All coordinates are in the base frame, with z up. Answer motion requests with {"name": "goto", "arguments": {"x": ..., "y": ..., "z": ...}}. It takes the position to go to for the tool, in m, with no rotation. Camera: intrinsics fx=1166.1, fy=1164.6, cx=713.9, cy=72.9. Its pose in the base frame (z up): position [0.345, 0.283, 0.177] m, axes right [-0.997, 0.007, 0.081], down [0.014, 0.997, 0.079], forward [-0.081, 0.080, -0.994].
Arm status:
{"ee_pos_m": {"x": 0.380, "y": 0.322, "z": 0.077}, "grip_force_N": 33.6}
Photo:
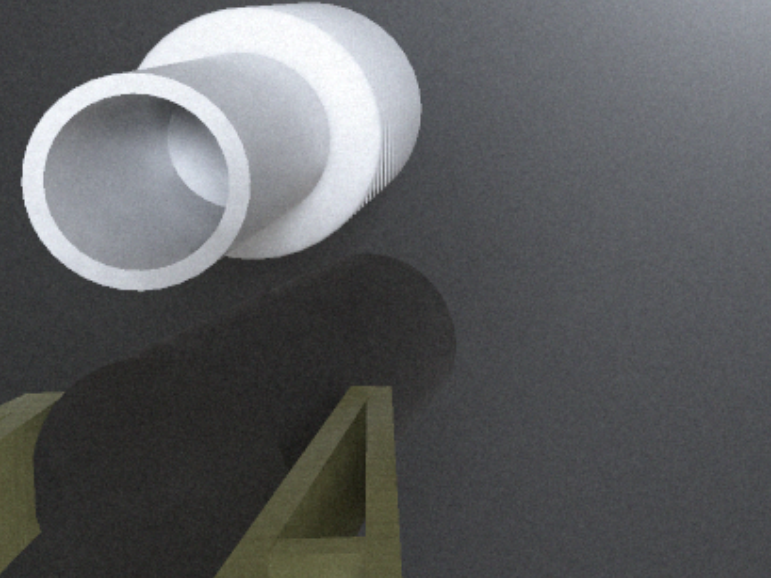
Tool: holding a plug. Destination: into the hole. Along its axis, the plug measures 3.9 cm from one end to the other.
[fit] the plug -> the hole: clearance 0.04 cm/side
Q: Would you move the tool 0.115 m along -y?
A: {"name": "goto", "arguments": {"x": 0.380, "y": 0.207, "z": 0.077}}

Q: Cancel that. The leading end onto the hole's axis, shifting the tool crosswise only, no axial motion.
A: {"name": "goto", "arguments": {"x": 0.411, "y": 0.307, "z": 0.077}}
